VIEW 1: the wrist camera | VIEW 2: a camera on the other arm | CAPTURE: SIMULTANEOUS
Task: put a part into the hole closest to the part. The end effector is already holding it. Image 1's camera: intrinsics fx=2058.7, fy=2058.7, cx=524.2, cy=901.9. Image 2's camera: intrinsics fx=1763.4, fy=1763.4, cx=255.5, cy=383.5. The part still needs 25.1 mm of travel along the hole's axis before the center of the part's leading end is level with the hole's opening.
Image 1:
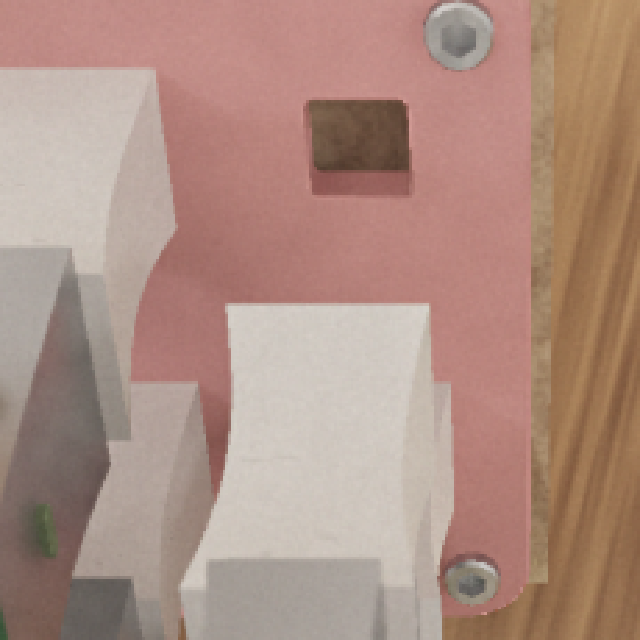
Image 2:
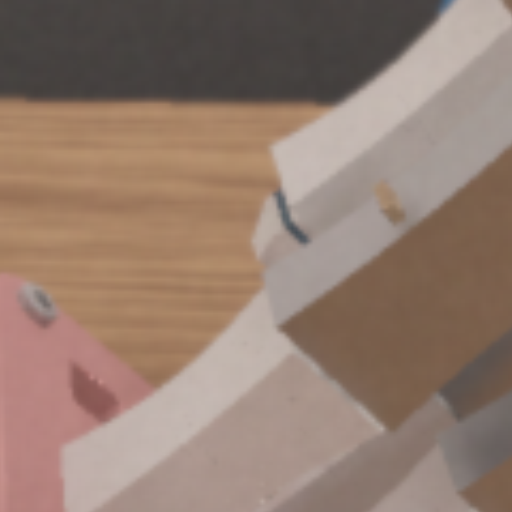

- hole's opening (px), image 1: [358, 150]
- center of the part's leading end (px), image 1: [341, 328]
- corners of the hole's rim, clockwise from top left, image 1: [302, 101], [407, 101], [411, 197], [310, 197]
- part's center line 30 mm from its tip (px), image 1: [313, 606]
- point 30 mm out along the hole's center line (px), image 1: [334, 370]
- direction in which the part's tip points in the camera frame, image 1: [0.00, -0.75, 0.66]
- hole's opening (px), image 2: [97, 399]
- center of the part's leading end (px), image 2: [266, 259]
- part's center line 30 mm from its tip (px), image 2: [487, 79]
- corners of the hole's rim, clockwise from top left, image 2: [69, 358], [119, 399], [124, 441], [73, 400]
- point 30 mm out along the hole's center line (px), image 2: [301, 233]
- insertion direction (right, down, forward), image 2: [-0.75, 0.59, 0.29]
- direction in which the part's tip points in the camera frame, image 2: [-0.75, 0.59, 0.29]
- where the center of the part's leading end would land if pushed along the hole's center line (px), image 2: [96, 398]
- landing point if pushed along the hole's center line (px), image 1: [360, 149]
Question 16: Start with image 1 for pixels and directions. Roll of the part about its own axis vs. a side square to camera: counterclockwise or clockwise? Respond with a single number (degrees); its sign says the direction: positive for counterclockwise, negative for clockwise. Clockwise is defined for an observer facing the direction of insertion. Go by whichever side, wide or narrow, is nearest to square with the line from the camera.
9
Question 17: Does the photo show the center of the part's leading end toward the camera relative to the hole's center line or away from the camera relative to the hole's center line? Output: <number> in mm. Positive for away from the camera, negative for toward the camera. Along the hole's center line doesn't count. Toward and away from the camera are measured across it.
-0.1
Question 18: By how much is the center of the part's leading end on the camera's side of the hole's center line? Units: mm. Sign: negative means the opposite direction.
0.1
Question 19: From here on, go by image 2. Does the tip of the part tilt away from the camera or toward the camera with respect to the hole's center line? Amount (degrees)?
0 degrees
